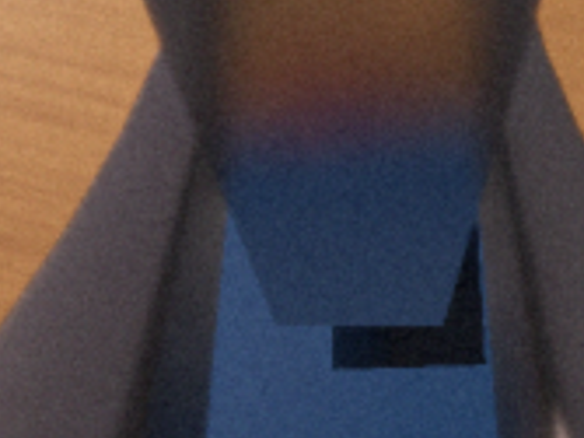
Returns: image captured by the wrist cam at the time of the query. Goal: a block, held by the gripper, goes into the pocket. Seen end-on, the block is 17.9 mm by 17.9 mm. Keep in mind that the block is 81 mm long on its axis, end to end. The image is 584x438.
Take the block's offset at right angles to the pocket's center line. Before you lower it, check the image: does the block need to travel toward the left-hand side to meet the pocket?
No
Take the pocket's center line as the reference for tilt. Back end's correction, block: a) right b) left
b
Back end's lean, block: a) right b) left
a
